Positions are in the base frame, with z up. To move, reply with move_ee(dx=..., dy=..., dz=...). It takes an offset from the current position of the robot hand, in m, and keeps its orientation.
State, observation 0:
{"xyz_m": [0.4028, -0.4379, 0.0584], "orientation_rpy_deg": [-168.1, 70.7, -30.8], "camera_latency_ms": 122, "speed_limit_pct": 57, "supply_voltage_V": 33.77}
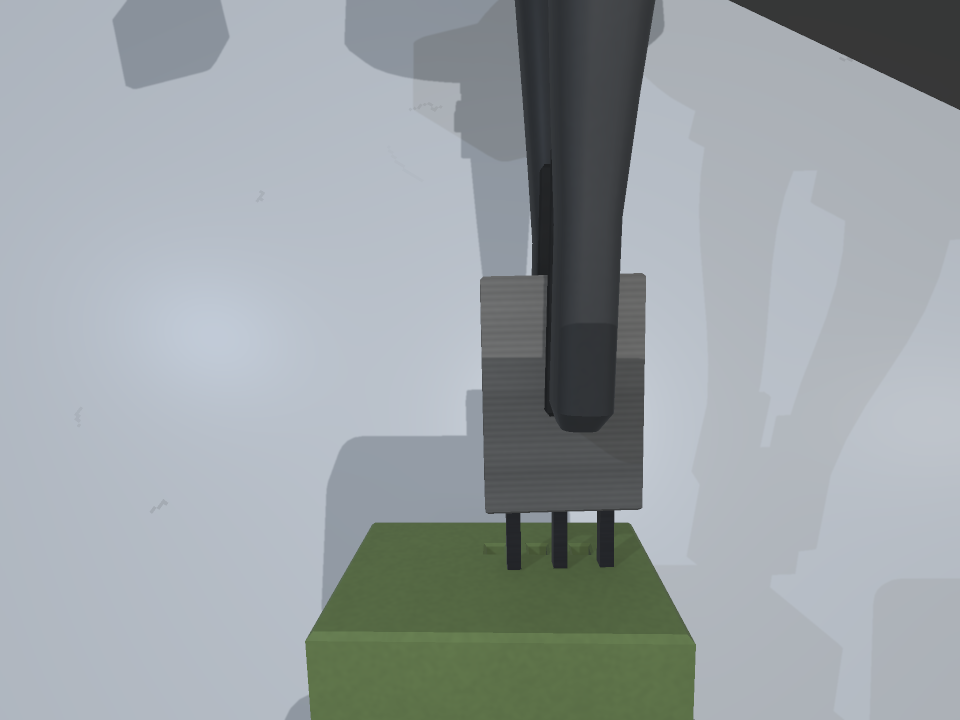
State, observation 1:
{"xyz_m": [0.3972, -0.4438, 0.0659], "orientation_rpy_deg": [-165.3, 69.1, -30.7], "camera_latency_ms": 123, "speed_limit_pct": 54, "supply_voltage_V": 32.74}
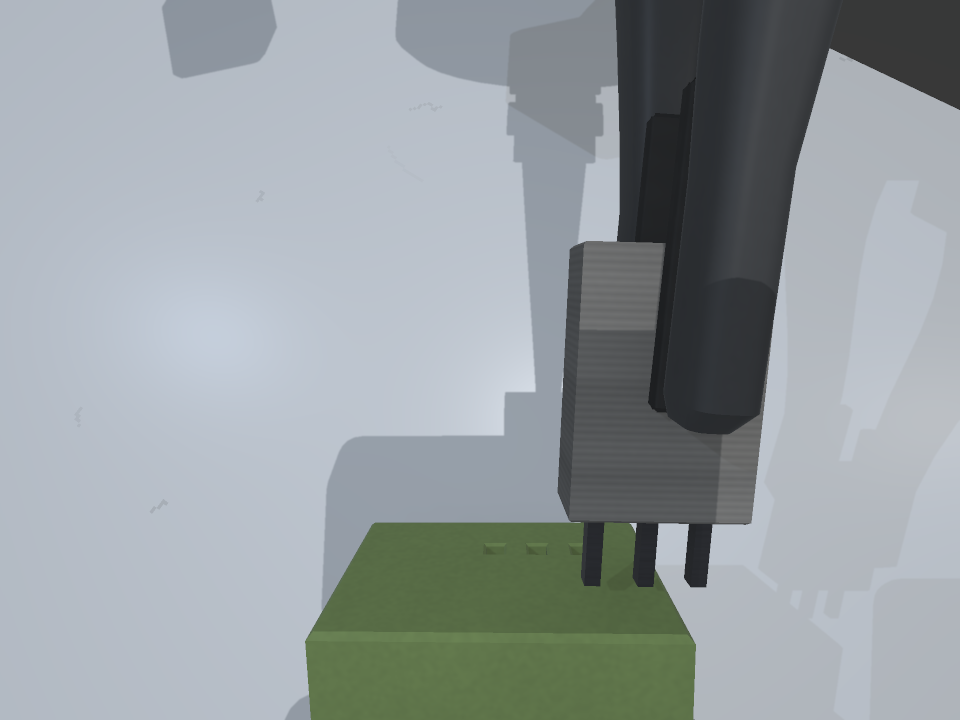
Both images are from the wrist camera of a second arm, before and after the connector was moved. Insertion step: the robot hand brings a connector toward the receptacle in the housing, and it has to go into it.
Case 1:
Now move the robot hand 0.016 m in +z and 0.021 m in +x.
move_ee(dx=0.0210, dy=0.0000, dz=0.0160)

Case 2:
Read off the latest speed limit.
54%
